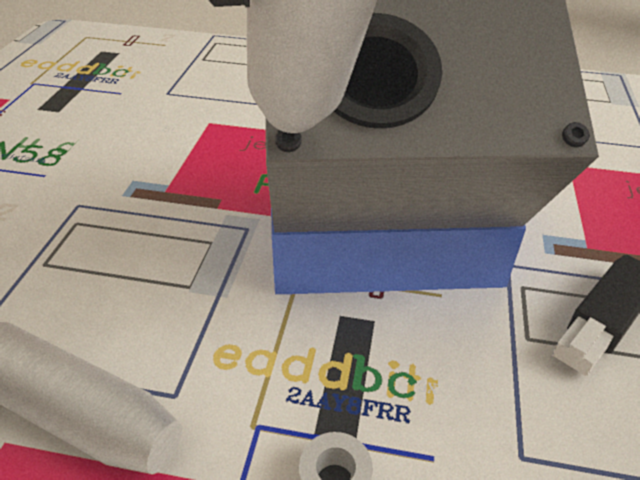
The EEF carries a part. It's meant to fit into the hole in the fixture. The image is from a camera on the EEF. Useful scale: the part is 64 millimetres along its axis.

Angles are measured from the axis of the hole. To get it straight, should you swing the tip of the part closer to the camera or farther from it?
closer
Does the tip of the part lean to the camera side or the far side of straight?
It leans to the far side, by 5.9°.
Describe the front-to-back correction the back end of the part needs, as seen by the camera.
Leaning away from the camera
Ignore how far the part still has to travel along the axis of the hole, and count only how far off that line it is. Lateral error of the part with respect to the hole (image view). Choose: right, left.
Left
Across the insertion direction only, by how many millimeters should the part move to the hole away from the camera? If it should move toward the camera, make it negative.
+18.3 mm
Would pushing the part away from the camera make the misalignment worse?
No
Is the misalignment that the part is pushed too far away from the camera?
No
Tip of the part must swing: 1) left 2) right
2
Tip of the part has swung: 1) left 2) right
1
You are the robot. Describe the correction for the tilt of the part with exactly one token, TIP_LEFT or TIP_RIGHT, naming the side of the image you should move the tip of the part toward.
TIP_RIGHT
